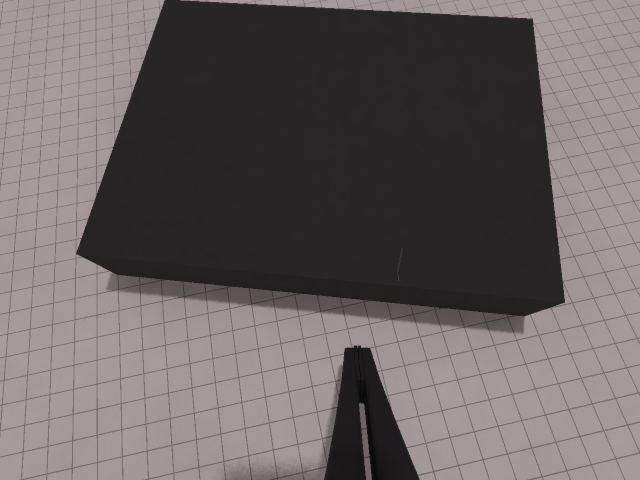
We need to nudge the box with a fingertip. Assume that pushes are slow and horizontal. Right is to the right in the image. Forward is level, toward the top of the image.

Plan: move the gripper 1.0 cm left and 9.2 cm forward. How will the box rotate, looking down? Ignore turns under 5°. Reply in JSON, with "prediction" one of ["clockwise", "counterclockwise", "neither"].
{"prediction": "neither"}

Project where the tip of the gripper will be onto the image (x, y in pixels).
(329, 158)

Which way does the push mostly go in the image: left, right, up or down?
up

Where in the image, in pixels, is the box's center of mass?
(329, 144)

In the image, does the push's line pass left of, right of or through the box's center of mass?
Through it
